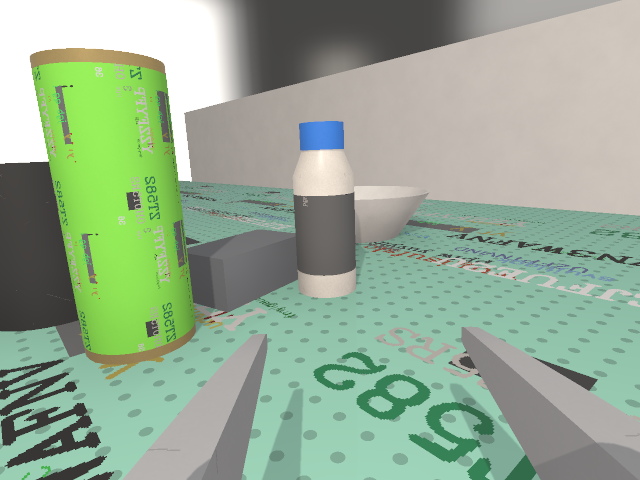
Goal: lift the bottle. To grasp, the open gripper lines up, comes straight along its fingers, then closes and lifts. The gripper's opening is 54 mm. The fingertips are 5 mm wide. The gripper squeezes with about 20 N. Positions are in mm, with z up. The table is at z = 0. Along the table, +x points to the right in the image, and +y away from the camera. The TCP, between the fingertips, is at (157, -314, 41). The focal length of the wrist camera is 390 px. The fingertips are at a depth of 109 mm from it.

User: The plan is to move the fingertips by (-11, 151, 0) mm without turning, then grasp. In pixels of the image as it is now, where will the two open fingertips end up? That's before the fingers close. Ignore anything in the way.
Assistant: (280, 232) and (363, 229)

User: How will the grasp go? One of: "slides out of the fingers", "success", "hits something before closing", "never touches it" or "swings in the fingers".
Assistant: success

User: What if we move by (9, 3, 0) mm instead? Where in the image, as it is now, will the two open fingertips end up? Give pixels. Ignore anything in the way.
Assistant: (298, 333) and (487, 327)

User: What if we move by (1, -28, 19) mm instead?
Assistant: (246, 321) and (520, 311)

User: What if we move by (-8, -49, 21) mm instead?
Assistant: (159, 368) and (531, 355)

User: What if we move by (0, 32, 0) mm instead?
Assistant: (278, 298) and (430, 293)
